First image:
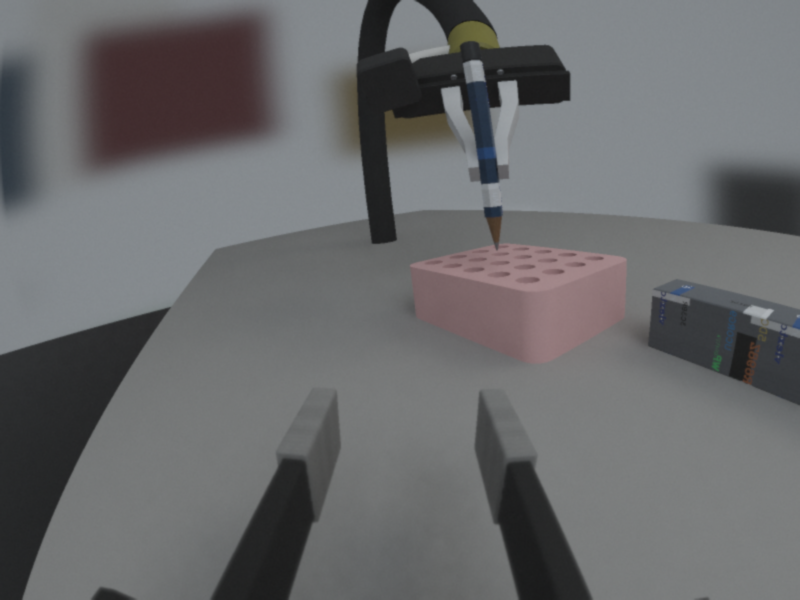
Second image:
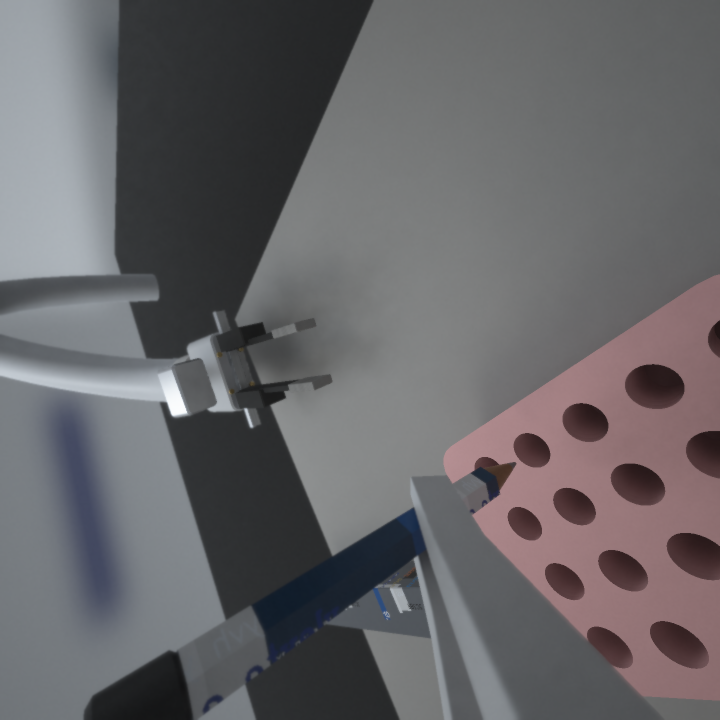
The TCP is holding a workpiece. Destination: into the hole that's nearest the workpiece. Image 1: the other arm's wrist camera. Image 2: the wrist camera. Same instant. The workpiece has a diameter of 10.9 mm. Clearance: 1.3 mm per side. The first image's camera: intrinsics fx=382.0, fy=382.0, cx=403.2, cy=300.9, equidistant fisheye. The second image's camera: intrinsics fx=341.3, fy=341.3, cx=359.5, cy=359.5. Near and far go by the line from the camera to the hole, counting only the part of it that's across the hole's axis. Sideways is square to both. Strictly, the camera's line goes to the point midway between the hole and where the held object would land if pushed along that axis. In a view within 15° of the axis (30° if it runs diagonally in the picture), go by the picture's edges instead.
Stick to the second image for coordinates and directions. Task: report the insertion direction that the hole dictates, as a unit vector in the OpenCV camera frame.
[0.74, -0.15, 0.66]

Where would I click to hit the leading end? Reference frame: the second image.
(514, 463)

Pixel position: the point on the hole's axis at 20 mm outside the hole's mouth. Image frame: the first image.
(496, 240)

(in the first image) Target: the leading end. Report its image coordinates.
(497, 250)

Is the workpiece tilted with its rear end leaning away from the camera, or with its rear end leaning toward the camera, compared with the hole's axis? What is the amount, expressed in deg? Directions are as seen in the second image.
away, 1°

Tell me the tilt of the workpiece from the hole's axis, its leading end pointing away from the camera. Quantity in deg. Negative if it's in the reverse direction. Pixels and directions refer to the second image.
-1

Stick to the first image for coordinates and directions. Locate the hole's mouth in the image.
(499, 274)

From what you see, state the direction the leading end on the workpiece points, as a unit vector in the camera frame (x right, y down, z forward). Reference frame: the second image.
[0.77, -0.14, 0.62]

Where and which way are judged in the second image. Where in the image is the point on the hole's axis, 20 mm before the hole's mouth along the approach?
(507, 469)

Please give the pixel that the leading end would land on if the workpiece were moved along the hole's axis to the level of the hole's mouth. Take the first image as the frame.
(498, 274)

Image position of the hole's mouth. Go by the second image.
(531, 450)

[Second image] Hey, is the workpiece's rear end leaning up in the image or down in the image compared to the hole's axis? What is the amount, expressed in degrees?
up, 3°

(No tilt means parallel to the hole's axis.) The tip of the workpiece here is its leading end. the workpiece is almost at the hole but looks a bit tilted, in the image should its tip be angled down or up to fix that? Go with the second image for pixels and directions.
its tip should be angled up.

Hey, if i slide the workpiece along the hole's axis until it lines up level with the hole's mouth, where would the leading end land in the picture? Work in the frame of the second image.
(531, 450)

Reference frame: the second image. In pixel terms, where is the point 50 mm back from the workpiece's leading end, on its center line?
(421, 525)

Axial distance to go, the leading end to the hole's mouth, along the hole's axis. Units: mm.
14.2 mm

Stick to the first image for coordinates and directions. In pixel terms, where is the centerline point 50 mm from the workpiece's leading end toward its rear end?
(487, 162)
